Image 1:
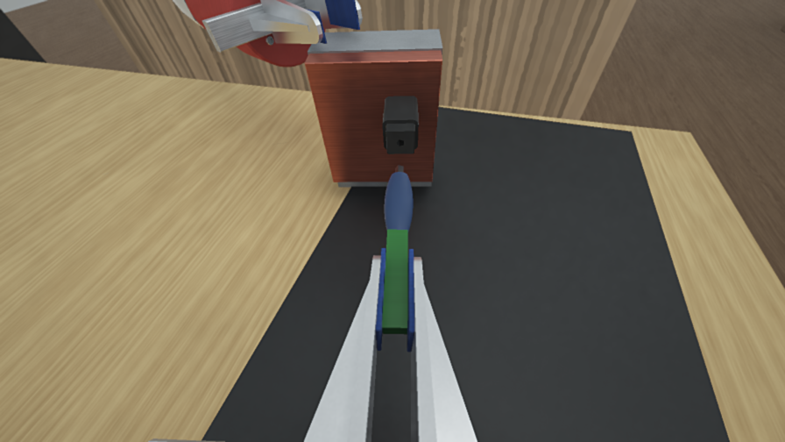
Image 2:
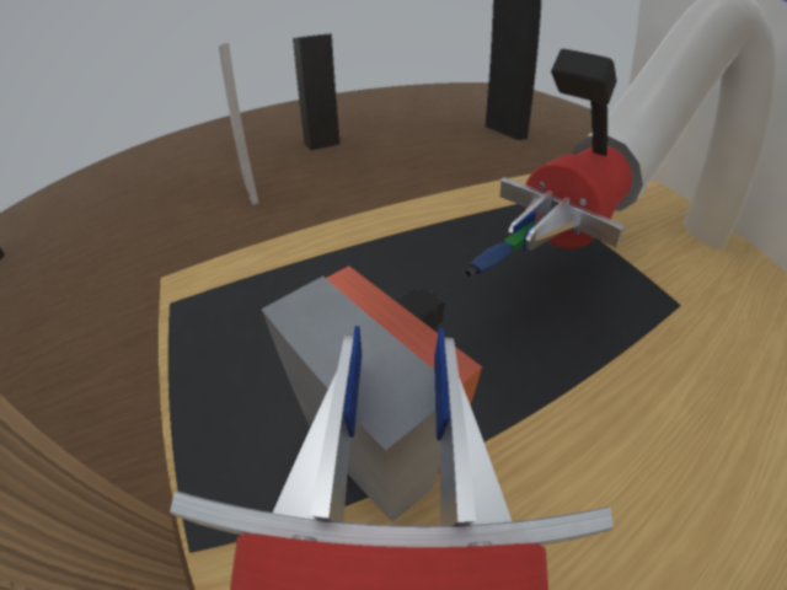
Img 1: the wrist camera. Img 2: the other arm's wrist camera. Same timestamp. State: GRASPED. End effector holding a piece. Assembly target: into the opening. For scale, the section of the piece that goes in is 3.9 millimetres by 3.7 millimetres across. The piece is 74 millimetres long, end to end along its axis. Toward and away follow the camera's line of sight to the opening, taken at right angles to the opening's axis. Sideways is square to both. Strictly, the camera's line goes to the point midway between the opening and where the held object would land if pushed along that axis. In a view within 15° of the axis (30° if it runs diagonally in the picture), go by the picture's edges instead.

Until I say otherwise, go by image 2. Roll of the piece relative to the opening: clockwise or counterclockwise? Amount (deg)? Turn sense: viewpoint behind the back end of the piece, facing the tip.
Can't tell exactly from this view: probably between 11° clockwise and 25° counterclockwise. I'd look again from closer, or from another side.

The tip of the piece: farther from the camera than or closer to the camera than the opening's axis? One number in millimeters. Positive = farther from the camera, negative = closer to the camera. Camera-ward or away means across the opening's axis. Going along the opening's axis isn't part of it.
-4

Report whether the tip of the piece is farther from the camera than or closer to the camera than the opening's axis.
closer
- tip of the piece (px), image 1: (399, 168)
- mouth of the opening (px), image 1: (400, 143)
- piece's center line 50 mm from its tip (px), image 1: (396, 261)
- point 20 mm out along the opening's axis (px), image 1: (399, 167)
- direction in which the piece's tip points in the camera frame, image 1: [0.03, -0.76, 0.65]
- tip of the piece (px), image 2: (468, 273)
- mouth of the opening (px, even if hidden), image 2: (433, 304)
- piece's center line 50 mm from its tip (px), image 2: (518, 239)
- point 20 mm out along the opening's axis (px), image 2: (459, 286)
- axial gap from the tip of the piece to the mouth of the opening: 27 mm
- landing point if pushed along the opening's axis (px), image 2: (433, 296)
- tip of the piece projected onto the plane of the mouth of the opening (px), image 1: (400, 134)
